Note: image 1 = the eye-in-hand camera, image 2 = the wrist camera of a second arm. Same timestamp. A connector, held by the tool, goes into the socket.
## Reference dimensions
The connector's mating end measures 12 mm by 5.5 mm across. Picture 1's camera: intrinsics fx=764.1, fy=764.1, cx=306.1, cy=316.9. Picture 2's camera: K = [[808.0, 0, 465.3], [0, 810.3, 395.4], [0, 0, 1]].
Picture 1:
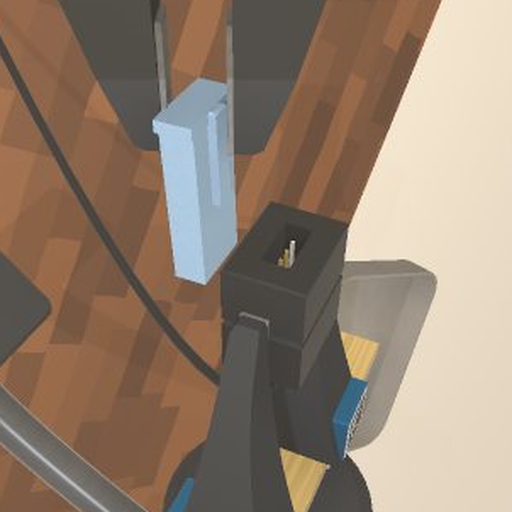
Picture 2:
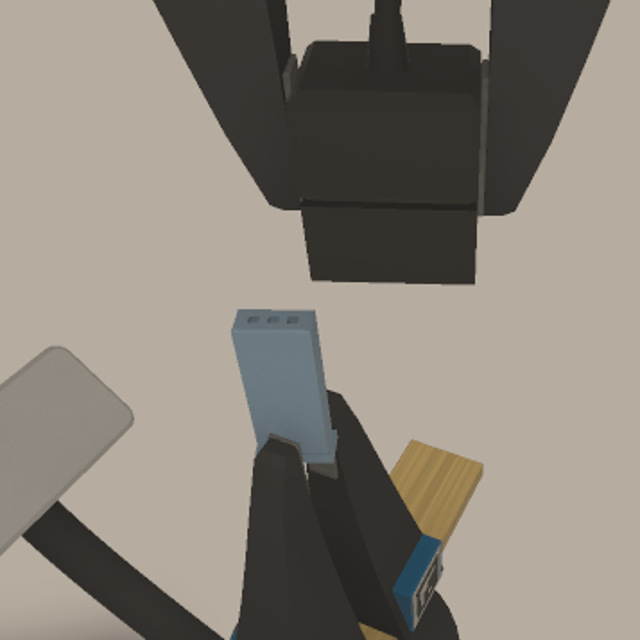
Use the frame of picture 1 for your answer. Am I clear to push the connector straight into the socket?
No. Shift the connector 14.3 mm right and 14.2 mm away from the camera. Then slide it straight in.
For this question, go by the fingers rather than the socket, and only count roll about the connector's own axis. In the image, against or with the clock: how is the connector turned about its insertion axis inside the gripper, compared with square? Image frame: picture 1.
with the clock
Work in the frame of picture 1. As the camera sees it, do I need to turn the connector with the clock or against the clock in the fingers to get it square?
against
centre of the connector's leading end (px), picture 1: (207, 260)
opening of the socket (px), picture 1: (287, 244)
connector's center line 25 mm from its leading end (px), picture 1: (196, 130)
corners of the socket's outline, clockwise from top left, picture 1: (285, 222), (312, 230), (289, 268), (260, 259)
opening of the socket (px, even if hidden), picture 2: (397, 249)
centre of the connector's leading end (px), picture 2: (273, 319)
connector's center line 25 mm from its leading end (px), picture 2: (294, 432)
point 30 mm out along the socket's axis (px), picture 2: (404, 388)
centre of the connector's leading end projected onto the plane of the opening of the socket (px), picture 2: (264, 276)
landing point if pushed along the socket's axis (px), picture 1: (208, 295)
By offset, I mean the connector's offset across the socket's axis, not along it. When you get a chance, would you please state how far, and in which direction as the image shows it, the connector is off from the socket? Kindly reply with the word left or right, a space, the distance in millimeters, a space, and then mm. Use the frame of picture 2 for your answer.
left 19.9 mm
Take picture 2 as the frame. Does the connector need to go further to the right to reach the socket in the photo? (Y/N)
Y
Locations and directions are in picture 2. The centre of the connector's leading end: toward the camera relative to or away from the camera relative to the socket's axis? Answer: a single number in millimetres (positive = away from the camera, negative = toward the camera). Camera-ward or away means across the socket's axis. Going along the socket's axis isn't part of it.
-3.5
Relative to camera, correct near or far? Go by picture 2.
Far
